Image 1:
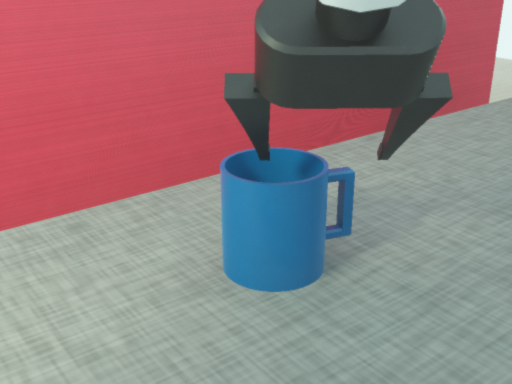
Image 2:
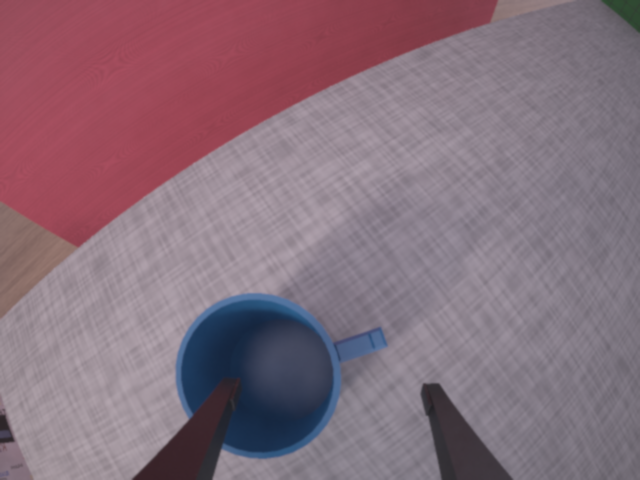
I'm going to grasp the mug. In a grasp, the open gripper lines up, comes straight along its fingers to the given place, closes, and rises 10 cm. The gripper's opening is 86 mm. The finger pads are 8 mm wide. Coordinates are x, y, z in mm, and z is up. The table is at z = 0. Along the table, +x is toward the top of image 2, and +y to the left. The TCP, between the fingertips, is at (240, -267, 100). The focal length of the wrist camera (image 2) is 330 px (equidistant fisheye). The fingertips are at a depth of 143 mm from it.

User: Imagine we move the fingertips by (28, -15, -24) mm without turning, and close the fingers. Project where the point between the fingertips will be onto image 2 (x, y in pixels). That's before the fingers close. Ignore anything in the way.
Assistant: (357, 334)

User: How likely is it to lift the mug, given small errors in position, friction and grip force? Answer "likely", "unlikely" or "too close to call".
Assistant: likely

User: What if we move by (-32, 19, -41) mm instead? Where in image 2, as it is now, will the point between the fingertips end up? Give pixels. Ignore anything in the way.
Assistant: (299, 434)

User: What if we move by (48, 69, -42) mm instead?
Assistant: (222, 303)

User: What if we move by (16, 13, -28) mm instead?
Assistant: (308, 356)

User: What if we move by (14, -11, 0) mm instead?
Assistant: (355, 360)

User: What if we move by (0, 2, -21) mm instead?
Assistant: (327, 385)

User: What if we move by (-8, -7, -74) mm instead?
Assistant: (341, 390)

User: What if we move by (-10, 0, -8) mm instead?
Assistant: (331, 406)
